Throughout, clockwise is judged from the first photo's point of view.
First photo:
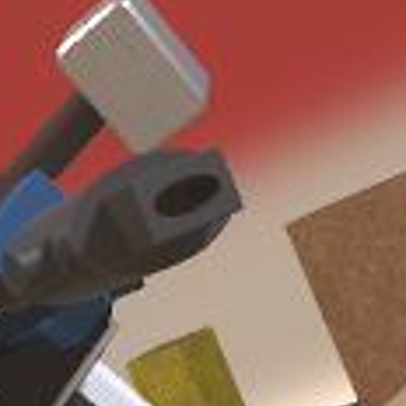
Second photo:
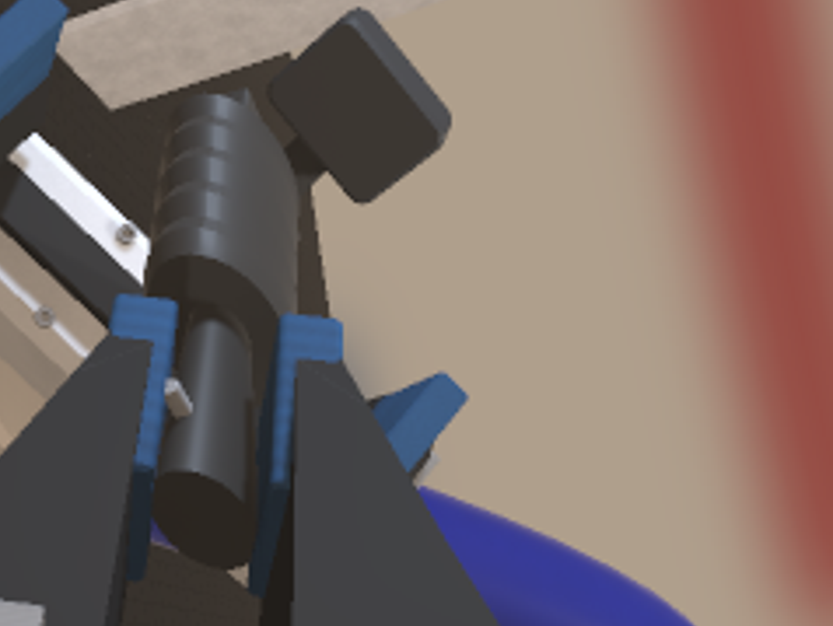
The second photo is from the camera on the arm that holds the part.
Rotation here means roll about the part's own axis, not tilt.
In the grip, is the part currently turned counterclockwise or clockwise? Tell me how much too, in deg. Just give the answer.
27° clockwise
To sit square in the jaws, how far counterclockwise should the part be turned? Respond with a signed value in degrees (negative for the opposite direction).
27
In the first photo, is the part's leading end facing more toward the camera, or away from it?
toward
